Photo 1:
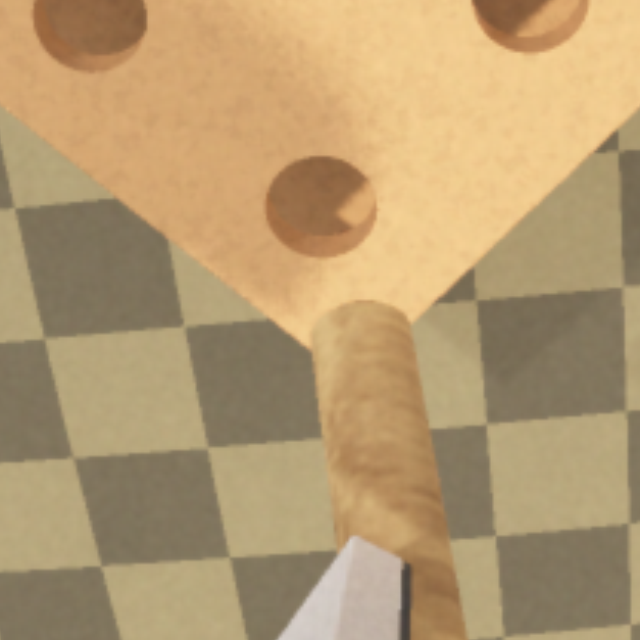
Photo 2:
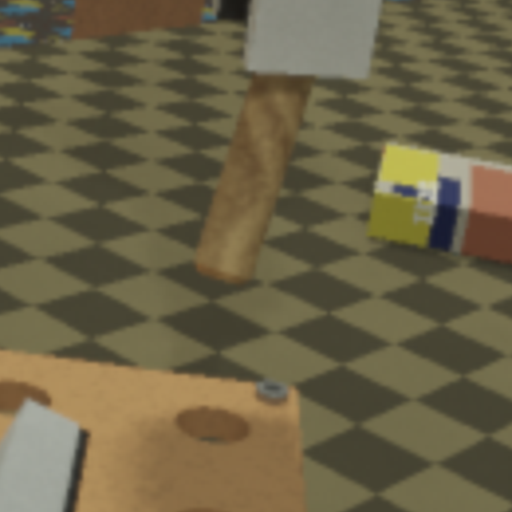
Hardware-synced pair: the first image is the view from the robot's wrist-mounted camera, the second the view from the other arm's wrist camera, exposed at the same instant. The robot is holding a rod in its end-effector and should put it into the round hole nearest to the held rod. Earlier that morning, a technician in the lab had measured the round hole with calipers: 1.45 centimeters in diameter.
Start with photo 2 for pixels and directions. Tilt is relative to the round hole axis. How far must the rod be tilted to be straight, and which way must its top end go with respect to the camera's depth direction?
19.9 degrees, top end toward the camera
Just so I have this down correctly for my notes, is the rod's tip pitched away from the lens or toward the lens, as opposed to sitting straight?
Toward
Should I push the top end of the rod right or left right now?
Left
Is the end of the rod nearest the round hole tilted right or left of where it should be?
left
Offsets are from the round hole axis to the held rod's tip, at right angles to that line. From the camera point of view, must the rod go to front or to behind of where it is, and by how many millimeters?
To front, 4.8 mm
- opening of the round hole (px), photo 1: (321, 207)
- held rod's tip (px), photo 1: (359, 323)
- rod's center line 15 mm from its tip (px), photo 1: (375, 430)
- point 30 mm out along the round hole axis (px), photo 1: (310, 321)
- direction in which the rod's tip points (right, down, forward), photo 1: [-0.15, -0.74, 0.66]
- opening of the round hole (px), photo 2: (213, 424)
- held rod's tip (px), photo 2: (220, 278)
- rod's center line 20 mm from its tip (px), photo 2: (252, 175)
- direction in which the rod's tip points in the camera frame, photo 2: [-0.30, 0.95, 0.00]
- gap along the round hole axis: 2.80 cm
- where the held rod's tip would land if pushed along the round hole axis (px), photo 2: (200, 410)
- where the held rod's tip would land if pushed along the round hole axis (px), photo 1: (362, 218)
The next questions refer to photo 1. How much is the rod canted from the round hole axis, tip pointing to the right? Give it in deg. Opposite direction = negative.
-8.6
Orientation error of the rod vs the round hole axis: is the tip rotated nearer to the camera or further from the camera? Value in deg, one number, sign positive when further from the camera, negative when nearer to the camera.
-20.0
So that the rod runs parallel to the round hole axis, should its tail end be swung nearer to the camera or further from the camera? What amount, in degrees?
20.0° nearer
